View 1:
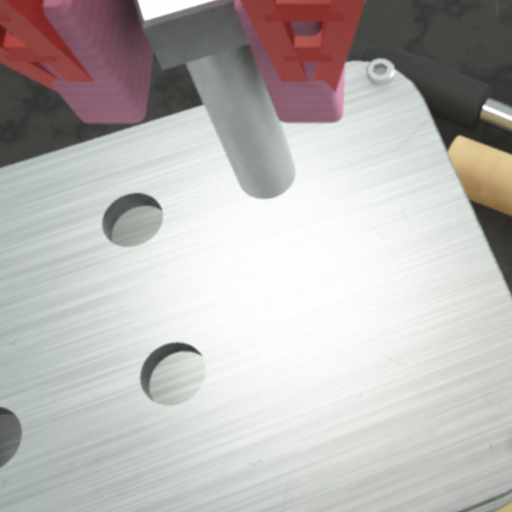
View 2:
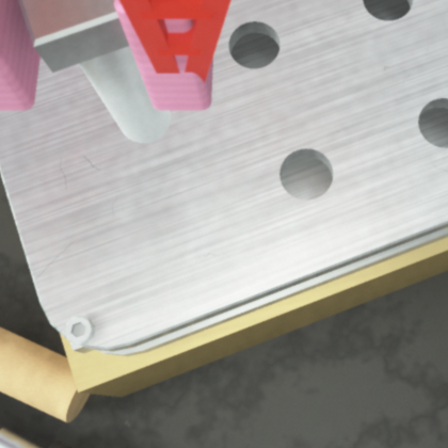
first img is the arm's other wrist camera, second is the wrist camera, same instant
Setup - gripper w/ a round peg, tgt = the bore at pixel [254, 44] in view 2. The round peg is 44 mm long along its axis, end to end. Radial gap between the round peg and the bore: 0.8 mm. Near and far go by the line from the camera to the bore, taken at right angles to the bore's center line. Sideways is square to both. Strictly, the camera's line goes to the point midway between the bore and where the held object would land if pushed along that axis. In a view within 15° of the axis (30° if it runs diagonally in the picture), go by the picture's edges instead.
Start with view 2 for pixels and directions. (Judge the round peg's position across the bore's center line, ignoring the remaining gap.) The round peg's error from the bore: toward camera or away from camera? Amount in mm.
Toward camera, 17.5 mm.
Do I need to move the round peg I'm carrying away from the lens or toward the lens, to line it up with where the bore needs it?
I need to move it away from the lens.
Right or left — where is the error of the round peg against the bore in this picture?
Left
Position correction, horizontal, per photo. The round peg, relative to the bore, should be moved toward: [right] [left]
Right
